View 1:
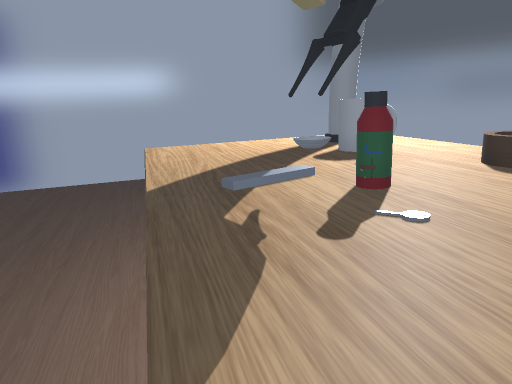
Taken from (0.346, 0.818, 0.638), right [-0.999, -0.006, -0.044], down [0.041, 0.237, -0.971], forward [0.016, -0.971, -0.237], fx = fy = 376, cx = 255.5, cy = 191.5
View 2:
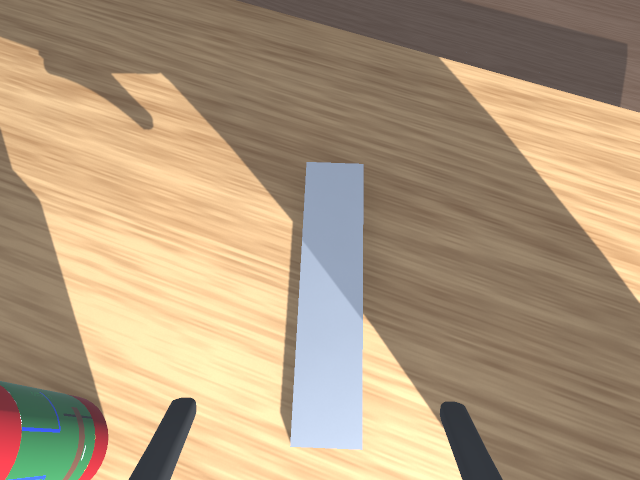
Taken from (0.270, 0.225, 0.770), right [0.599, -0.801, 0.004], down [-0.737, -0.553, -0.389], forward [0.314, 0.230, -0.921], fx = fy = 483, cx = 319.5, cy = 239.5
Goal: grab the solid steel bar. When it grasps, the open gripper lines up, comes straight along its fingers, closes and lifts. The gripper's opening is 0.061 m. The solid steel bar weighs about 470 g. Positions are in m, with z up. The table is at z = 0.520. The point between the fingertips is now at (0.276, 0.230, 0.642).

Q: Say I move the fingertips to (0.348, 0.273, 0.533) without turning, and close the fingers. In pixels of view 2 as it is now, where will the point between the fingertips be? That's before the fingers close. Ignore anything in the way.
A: (333, 253)

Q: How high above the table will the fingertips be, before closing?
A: 0.013 m

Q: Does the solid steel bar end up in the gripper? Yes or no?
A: No

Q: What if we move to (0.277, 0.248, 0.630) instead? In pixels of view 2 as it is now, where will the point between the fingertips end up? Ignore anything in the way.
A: (269, 368)

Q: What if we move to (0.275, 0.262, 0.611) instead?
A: (238, 354)
